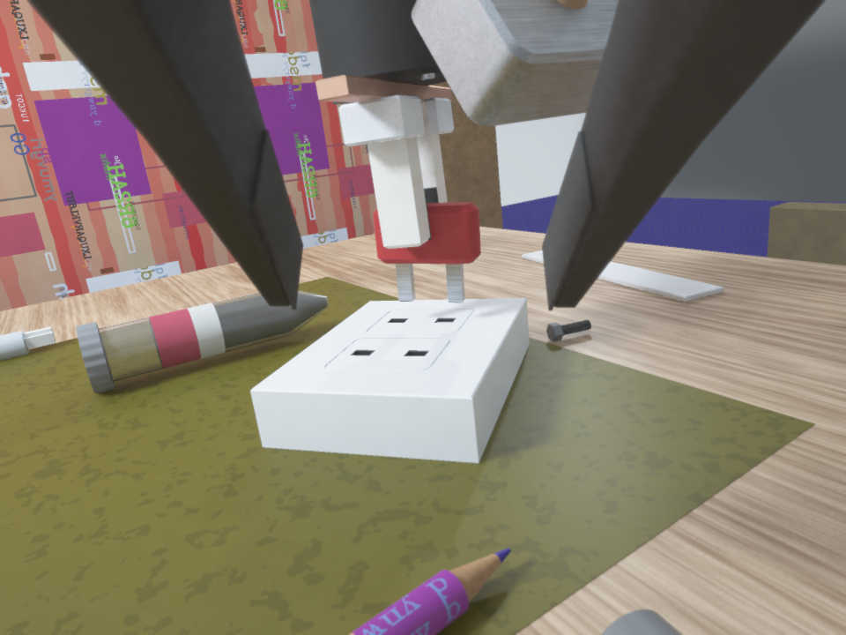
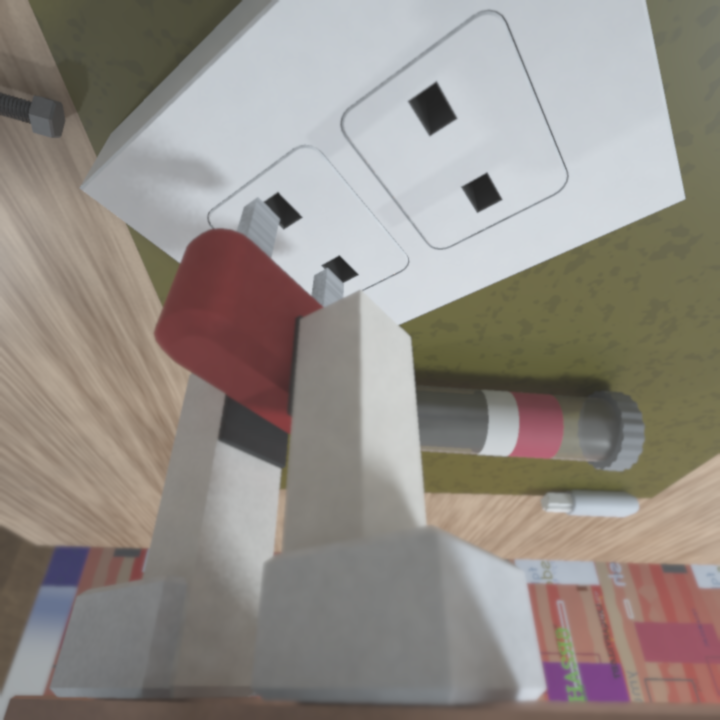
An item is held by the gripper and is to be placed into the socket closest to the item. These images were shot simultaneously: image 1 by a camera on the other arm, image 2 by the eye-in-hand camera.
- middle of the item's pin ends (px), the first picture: (431, 301)
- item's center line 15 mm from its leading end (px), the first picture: (429, 266)
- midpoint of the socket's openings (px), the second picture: (312, 242)
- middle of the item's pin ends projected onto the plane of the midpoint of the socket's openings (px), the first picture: (433, 321)

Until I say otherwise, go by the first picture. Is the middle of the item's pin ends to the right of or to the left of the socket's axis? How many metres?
0.0054 m right

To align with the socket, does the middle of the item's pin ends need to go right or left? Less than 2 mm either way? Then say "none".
left
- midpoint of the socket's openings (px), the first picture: (421, 320)

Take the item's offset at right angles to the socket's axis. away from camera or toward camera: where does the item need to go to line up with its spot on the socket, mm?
away from camera, 4.3 mm

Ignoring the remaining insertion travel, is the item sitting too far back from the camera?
No.

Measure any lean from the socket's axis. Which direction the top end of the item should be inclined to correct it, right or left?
It should be inclined to the left.

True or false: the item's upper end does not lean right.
false
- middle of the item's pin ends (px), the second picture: (298, 247)
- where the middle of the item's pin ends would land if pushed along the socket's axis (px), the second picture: (301, 219)
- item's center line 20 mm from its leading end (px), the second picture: (287, 313)

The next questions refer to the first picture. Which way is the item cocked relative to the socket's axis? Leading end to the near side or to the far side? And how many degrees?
1.1° to the far side
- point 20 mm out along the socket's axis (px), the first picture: (415, 275)

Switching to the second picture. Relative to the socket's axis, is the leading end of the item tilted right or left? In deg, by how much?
1.5° right

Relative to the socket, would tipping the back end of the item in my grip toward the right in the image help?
Yes
